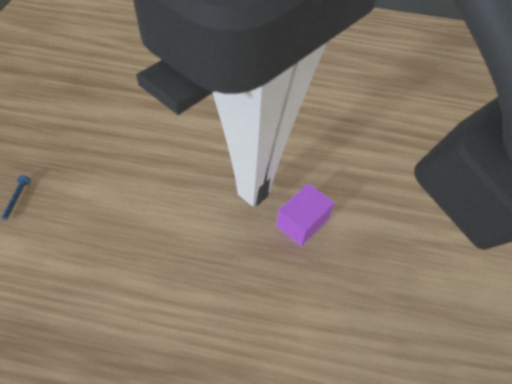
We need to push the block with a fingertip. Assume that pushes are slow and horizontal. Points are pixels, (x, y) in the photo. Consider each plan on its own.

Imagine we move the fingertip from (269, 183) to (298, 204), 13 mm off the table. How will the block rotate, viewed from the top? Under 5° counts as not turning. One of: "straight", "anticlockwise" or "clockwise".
straight

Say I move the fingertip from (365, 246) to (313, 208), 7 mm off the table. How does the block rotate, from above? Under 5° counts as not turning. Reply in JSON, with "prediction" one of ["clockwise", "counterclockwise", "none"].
{"prediction": "counterclockwise"}

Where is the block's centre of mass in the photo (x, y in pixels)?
(304, 214)

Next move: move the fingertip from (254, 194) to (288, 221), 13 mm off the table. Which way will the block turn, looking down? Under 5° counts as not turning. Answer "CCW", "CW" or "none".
CCW

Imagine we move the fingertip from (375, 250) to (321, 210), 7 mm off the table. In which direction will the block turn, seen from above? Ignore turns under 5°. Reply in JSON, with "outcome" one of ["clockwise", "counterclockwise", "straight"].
{"outcome": "counterclockwise"}

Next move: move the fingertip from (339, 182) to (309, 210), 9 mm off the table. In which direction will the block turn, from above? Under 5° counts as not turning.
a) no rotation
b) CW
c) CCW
a

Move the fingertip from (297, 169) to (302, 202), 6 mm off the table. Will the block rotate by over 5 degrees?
Yes

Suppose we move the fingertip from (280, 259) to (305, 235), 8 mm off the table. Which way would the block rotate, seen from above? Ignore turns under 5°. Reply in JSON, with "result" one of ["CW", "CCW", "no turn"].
{"result": "CCW"}
